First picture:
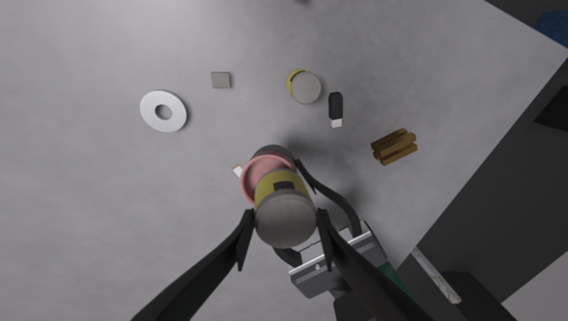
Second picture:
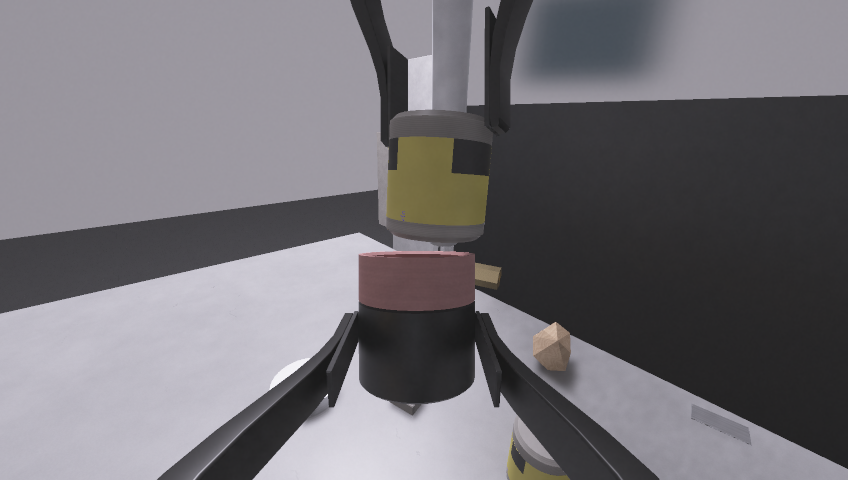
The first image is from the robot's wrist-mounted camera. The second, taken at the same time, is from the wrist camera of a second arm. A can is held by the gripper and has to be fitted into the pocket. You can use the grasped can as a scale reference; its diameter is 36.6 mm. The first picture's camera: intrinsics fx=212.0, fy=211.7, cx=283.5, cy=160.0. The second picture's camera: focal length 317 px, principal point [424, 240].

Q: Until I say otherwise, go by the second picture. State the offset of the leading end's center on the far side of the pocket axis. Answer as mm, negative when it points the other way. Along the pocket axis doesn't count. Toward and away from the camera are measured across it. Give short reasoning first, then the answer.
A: The second picture: leading end at [434, 234], pocket at [417, 253]
The first picture: leading end at [280, 190], pocket at [268, 183]
Let g be the gap along the axis, d the offset away from the second picture's camera, and s the offset to the right in the second picture
s ≈ 6.6 mm
In the second picture it looks 7.4 mm out along the axis: 1.0 g + 0.06 d = 7.4
In the first picture it looks 9.3 mm across the axis (right is positive): -0.74 d + 0.68 s = 9.3
Solving: g = 7.8 mm, d = -6.5 mm
Answer: -6.5
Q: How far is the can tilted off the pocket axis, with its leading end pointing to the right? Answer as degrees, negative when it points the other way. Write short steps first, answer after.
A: Leading end at [434, 234]
30 mm back along its center line: [439, 152]
If it were straight, that would be at [434, 154]
The difference has a component of 4.9 px to the right
At about 2.7 px/mm, that's 4.9 / 2.7 = 1.8 mm
Its tail end leans asin(1.8 / 30) = 3° that way, so its leading end points to the left
Answer: -3
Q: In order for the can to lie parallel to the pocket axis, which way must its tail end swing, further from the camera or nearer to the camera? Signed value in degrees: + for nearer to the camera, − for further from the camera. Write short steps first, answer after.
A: If it were straight, the can would be seen about 90° from end-on
It's seen about 80° from end-on
Its tail end leans 90 - 80 = 10° nearer to the camera, so its leading end points further from the camera
Answer: -10
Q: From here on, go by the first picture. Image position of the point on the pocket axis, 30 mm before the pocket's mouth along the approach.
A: [264, 199]
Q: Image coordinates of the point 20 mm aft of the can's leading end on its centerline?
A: [283, 204]
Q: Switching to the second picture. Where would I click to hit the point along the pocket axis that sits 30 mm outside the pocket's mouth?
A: [417, 178]
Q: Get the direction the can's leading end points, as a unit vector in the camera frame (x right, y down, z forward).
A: [-0.06, 0.98, 0.19]
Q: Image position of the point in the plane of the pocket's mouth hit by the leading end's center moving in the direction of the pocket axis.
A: [434, 254]
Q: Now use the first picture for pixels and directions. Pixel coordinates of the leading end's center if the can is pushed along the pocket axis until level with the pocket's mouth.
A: [280, 186]
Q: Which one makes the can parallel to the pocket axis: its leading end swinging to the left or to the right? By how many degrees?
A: 9° right
